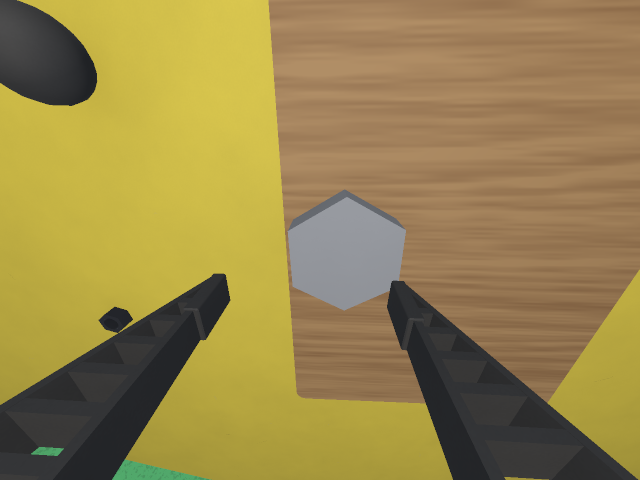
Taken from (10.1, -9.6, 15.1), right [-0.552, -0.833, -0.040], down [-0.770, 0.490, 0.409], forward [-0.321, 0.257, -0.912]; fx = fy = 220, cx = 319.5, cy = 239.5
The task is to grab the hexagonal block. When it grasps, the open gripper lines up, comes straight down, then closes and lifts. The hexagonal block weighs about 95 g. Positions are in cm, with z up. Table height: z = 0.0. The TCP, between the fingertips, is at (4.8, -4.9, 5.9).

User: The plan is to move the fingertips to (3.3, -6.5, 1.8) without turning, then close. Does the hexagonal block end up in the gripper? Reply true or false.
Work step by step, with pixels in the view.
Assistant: Open fingertips: (285, 256) and (405, 261)
Their height above the table: 1.8 cm
Way in: clear.
The fingers overlap it by 0.4 cm from their tips.
Width at the pads: 7.3 cm
Once gripped, the pads press on it head-on.
Weight: about 95 g
Center of mass: (344, 252), 0.2 cm horizontally from the middle of where it's gripped
The pads can hold that.
Answer: true
